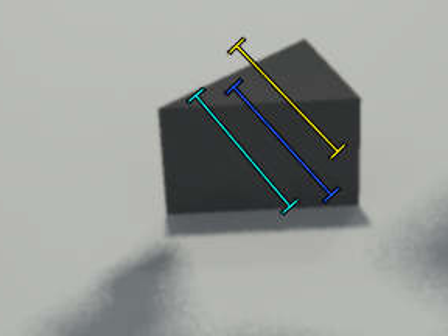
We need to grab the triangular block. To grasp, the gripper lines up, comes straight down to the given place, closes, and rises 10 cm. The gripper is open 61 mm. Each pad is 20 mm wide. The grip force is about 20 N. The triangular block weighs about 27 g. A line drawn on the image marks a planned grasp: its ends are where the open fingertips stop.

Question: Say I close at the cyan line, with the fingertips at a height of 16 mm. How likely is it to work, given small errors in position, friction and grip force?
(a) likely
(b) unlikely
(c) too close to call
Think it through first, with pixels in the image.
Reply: Open fingertips: (195, 95) and (290, 206)
Way in: clear.
The fingers overlap it by 18 mm from their tips.
Width at the pads: 22 mm
Once gripped, the pads press on it about 20° from head-on.
Weight: about 27 g
Center of mass: (276, 134), 10 mm horizontally from the middle of where it's gripped
The pads can hold that.
Answer: a
